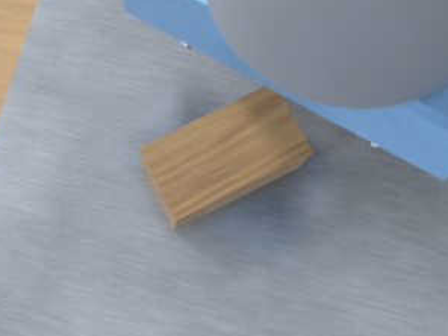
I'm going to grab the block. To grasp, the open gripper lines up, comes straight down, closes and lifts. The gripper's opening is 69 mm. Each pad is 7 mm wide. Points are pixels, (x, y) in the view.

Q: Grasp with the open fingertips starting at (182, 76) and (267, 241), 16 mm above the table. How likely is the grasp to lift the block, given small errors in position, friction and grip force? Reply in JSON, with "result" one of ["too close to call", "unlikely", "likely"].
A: {"result": "likely"}
